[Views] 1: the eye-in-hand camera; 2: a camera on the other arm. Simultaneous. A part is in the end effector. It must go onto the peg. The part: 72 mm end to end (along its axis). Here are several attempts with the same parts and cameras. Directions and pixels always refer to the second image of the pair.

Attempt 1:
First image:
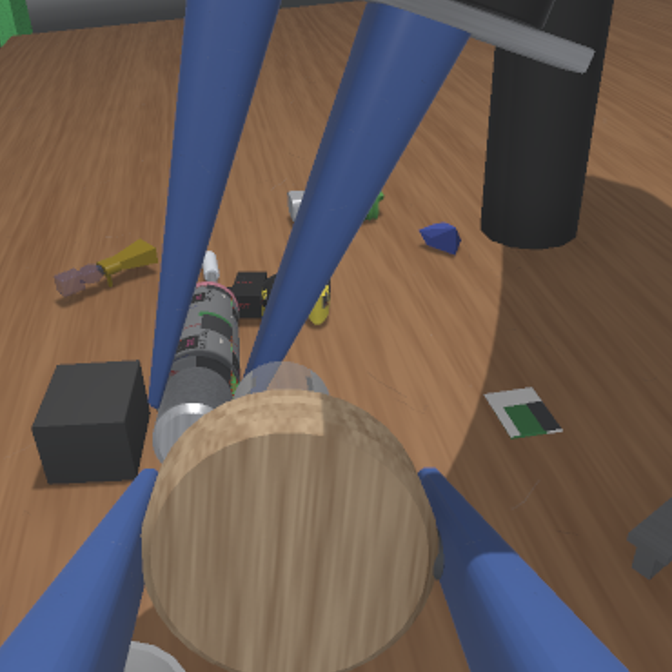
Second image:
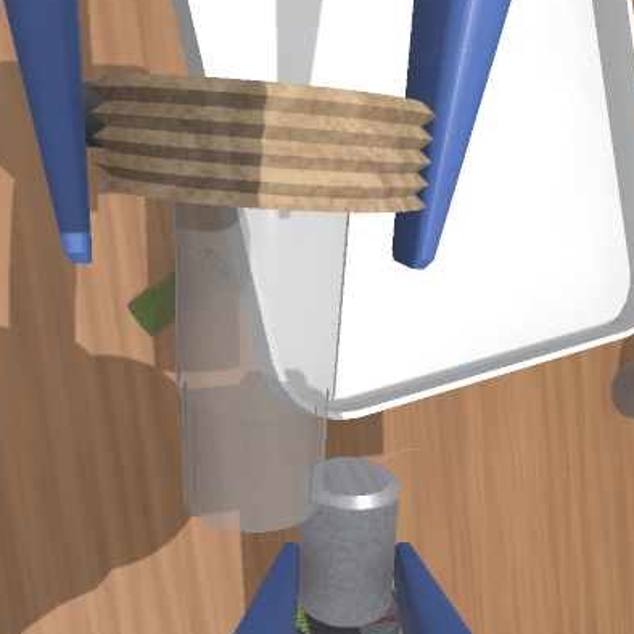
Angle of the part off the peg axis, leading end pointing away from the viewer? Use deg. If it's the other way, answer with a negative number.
-1
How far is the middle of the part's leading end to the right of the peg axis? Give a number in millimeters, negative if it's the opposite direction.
-20.2
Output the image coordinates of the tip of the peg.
x=350, y=475

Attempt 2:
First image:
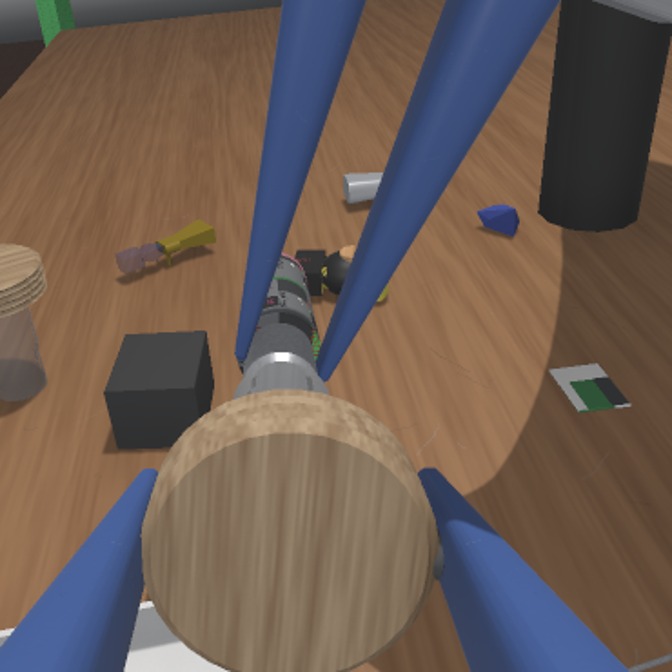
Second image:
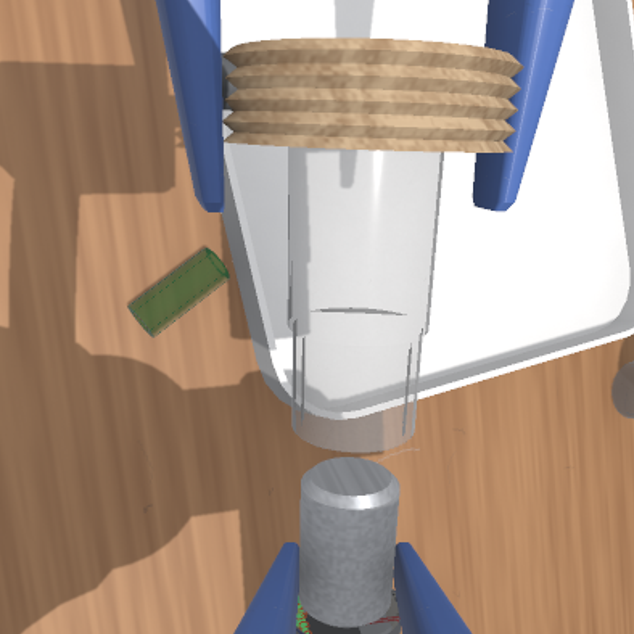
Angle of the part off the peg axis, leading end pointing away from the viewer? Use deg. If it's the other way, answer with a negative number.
0
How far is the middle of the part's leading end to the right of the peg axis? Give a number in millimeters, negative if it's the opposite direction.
0.0
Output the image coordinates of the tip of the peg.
x=350, y=475

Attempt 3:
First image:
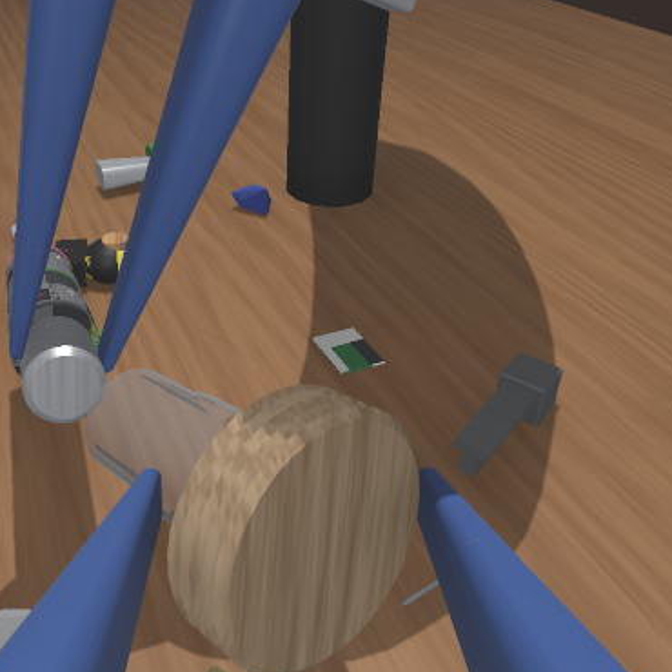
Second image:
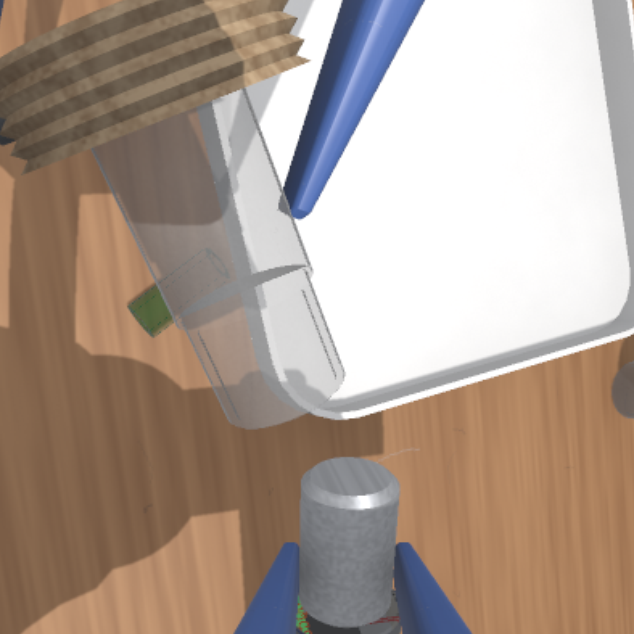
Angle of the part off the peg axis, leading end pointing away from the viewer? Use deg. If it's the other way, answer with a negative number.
5
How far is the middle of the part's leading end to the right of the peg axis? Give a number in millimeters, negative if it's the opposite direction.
-14.5
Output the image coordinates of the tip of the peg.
x=350, y=475

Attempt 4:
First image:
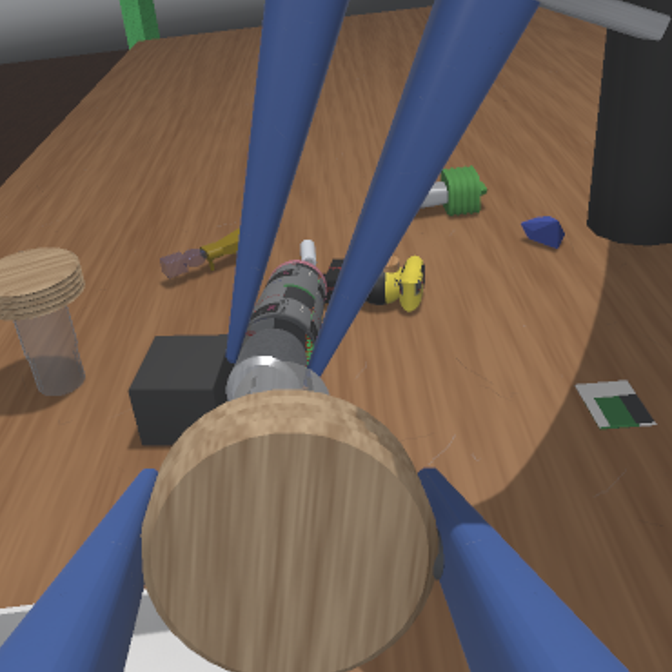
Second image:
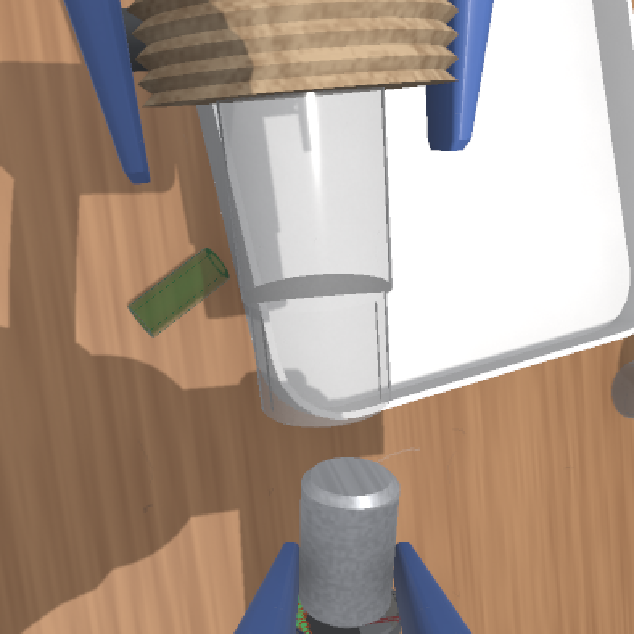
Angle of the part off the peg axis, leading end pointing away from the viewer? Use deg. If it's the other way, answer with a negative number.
2
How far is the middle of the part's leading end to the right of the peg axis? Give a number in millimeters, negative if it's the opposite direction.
-5.9
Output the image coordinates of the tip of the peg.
x=350, y=475

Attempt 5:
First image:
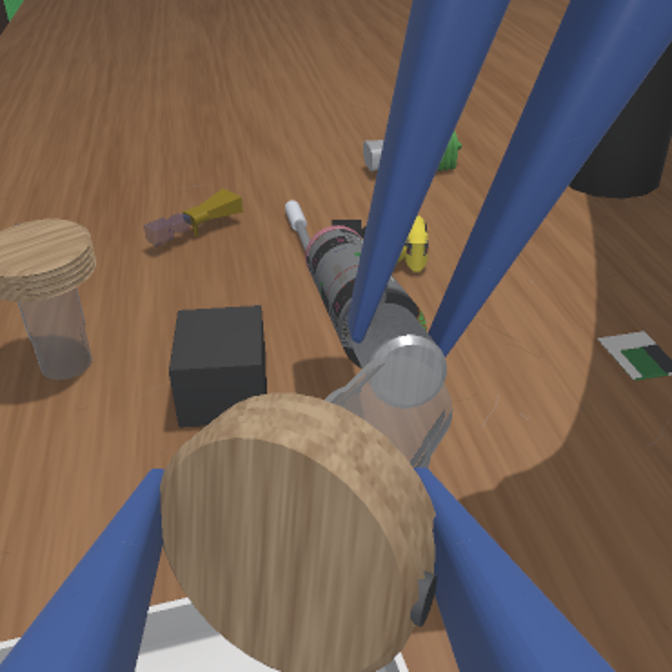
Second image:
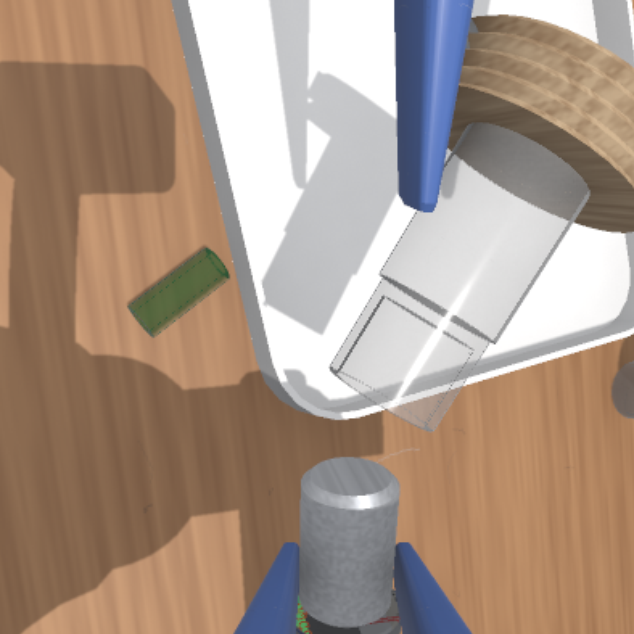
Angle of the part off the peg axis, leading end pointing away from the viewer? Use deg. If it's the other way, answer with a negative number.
-15
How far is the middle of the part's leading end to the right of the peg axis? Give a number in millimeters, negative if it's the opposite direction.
5.6
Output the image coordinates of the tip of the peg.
x=350, y=475
